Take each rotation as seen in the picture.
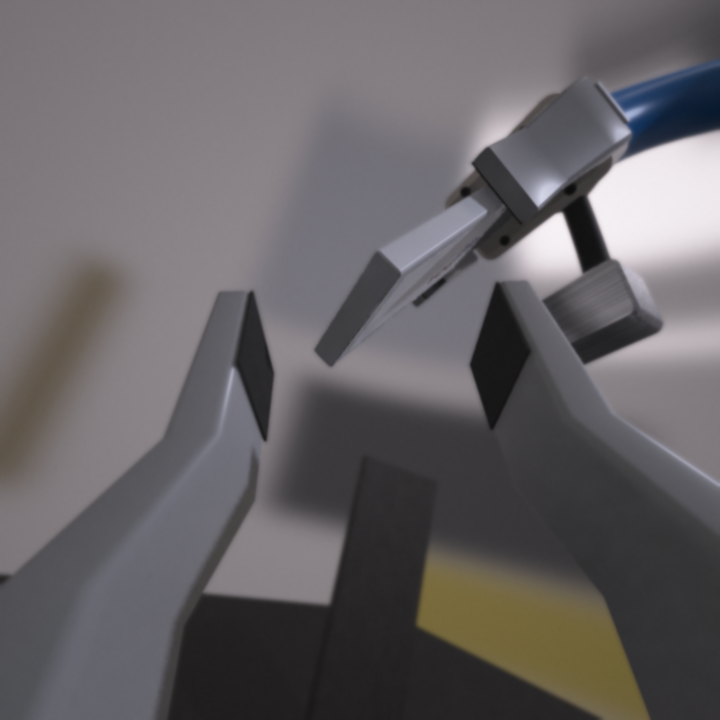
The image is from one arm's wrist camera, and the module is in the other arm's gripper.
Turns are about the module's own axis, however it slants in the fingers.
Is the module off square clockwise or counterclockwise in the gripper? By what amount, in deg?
8° counterclockwise
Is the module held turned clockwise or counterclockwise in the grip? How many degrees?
8° counterclockwise
